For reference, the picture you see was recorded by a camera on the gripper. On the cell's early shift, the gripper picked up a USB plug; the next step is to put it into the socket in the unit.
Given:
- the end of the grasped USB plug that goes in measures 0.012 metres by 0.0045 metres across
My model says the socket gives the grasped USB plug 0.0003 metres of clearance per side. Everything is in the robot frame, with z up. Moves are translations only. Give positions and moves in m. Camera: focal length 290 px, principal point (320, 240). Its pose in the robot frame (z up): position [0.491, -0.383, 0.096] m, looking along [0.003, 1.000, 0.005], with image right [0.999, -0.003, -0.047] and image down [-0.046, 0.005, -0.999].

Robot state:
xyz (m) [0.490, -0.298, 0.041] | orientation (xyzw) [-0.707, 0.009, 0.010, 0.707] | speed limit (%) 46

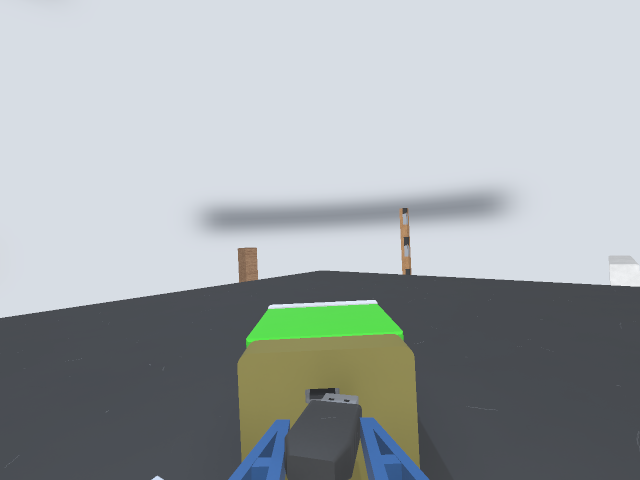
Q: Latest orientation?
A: [-0.707, 0.009, 0.010, 0.707]
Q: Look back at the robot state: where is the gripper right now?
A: [0.490, -0.298, 0.041]
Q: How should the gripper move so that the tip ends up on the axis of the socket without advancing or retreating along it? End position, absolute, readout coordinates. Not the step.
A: [0.483, -0.298, 0.042]
